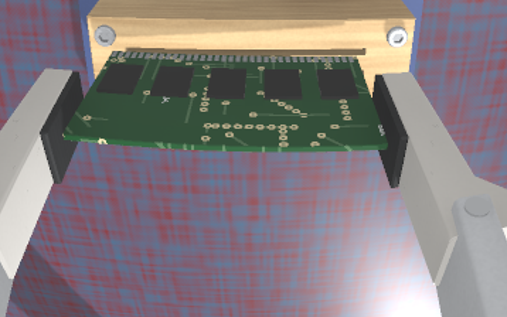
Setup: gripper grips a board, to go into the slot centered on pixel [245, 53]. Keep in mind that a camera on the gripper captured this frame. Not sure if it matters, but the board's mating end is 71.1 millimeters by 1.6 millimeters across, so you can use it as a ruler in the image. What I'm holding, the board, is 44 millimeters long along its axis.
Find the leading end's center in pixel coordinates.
[233, 57]

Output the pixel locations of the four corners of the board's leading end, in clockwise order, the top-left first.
[117, 50], [351, 55], [351, 60], [118, 55]

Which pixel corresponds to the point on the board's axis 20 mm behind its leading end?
[228, 92]

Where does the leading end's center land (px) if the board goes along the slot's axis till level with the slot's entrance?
[233, 52]

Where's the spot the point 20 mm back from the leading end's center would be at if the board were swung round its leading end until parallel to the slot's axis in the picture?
[231, 93]

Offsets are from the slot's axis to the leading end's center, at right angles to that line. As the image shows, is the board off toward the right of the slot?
No

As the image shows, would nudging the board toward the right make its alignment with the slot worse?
No

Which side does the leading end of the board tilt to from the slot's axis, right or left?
right

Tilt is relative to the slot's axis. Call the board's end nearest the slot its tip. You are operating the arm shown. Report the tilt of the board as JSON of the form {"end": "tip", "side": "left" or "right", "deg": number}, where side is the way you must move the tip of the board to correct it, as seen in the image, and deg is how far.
{"end": "tip", "side": "left", "deg": 1.8}

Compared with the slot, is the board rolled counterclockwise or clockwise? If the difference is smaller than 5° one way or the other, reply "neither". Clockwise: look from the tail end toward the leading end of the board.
neither
